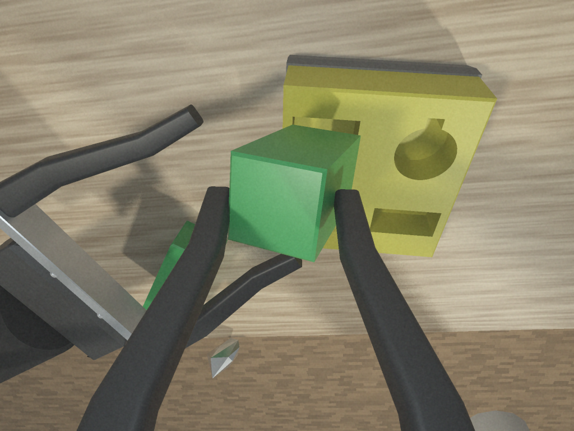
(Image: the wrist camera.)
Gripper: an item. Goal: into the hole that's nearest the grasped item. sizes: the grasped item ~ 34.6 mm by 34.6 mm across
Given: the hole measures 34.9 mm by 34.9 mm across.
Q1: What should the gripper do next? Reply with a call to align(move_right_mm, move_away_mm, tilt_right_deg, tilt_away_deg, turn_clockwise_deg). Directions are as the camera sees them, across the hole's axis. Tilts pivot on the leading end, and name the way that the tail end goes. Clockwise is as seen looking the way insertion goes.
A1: align(0.6, 0.8, 14, 19, 0)

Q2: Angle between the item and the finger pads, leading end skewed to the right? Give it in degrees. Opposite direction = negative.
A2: 20
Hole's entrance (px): (323, 148)
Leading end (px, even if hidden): (321, 163)
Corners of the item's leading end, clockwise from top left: (295, 126), (358, 137), (347, 199), (289, 186)
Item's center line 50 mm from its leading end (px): (289, 192)
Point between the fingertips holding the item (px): (283, 197)
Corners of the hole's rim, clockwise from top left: (292, 116), (360, 121), (351, 176), (290, 172)
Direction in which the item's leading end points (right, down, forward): [0.33, -0.34, 0.88]
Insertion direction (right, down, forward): [0.08, -0.64, 0.76]
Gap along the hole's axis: 16.4 mm
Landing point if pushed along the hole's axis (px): (322, 146)
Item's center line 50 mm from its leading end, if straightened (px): (319, 230)
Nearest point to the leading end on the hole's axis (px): (323, 164)
